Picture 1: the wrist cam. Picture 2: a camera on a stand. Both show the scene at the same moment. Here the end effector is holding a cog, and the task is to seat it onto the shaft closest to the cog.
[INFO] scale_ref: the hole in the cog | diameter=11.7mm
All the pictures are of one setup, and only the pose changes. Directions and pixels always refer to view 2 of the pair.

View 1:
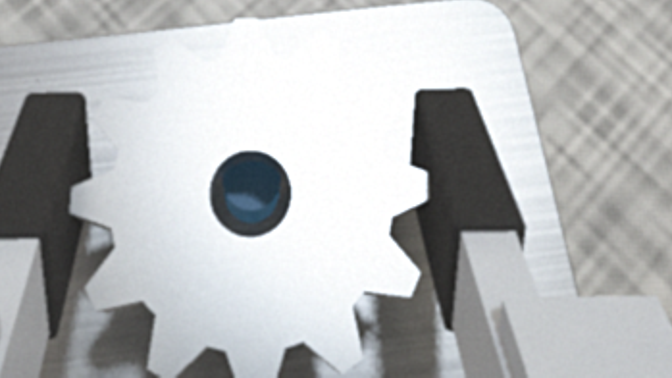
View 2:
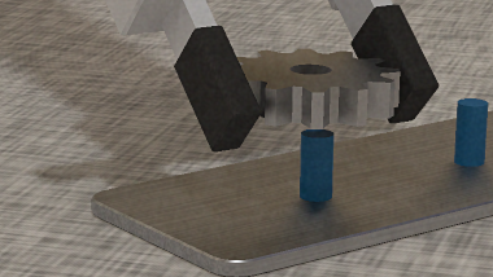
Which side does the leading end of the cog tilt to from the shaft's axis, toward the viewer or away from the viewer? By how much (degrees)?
0°
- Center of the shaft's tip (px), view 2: (317,133)

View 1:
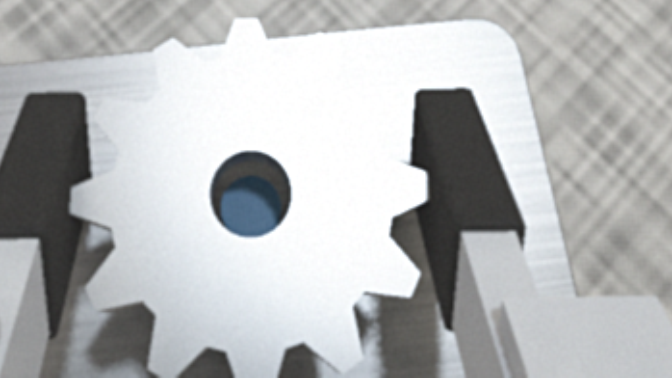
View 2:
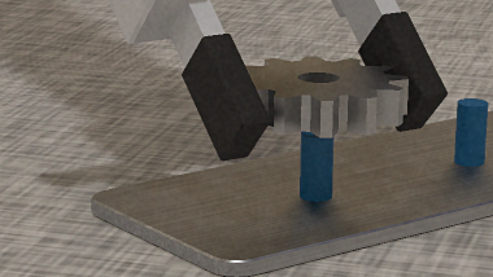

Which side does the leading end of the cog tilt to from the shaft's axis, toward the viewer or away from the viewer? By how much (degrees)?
0°
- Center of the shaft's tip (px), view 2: (317,133)

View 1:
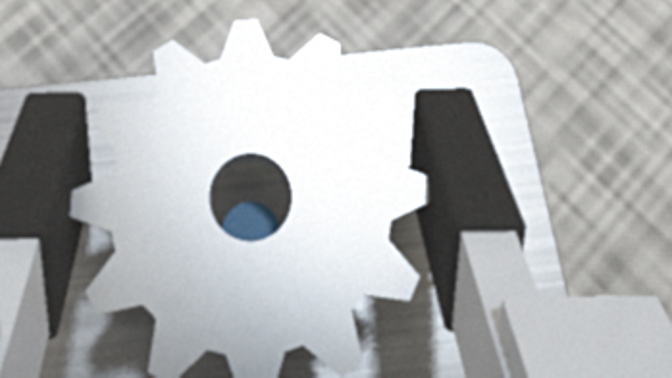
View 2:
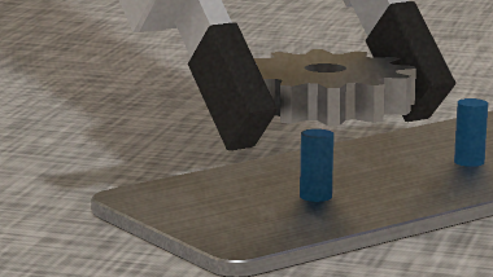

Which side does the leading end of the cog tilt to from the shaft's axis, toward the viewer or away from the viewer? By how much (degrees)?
Toward, 2°
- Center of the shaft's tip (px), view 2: (317,133)

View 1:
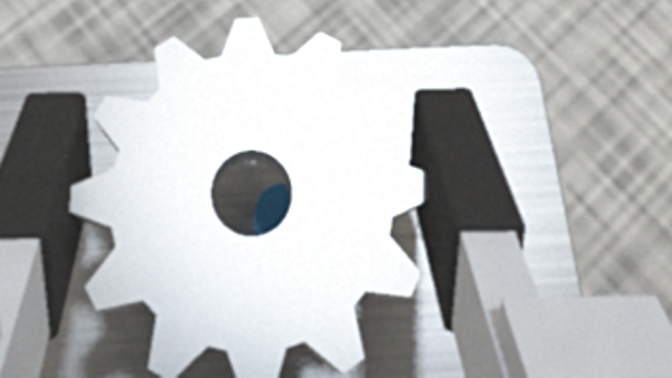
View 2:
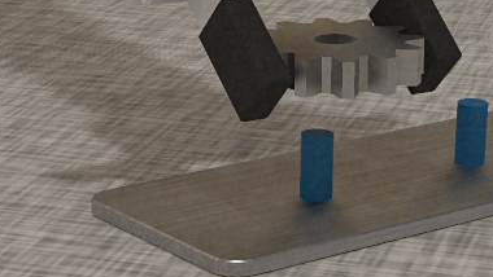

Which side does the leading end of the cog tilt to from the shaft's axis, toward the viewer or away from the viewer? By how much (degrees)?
Away, 1°
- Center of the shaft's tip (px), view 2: (317,133)

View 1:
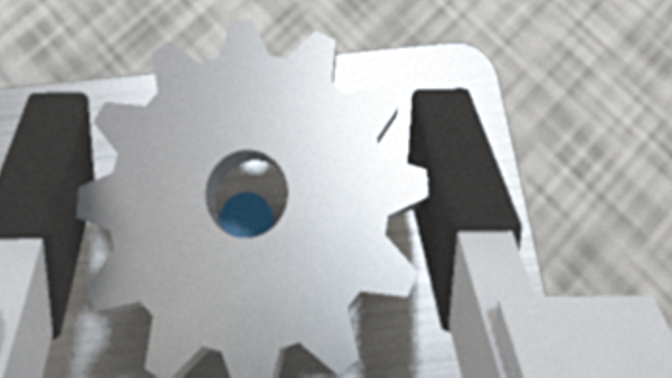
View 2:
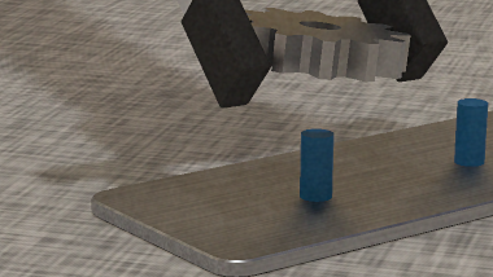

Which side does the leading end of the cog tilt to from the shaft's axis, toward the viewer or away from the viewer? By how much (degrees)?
Toward, 4°
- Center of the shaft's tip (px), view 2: (317,133)
